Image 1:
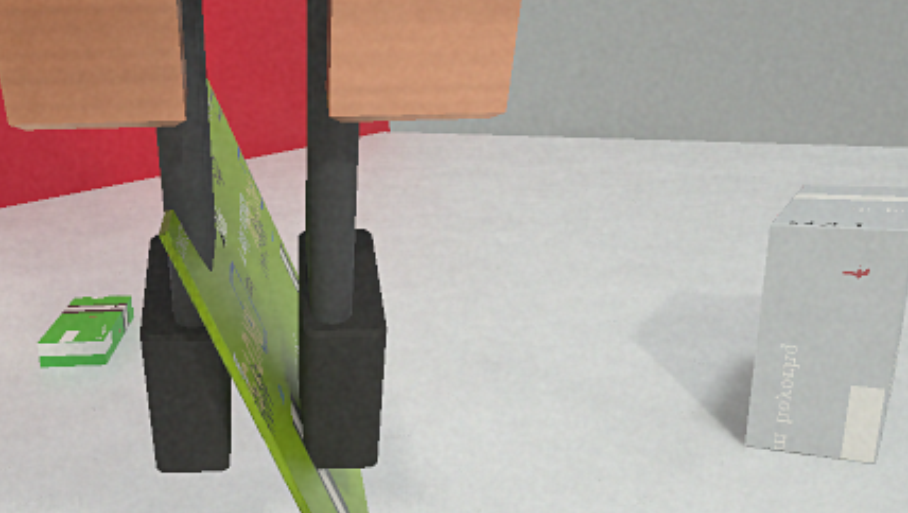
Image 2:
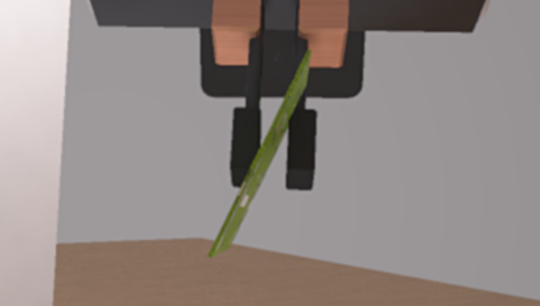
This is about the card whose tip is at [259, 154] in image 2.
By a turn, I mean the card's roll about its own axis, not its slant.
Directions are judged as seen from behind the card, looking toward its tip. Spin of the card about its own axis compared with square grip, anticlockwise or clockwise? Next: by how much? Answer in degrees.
23° anticlockwise
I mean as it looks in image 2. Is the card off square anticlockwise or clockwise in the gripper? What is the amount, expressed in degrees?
23° clockwise
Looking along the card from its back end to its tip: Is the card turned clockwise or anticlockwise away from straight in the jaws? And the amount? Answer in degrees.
23° anticlockwise
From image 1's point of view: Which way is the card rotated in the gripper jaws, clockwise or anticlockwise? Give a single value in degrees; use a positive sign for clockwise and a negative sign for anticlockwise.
-23
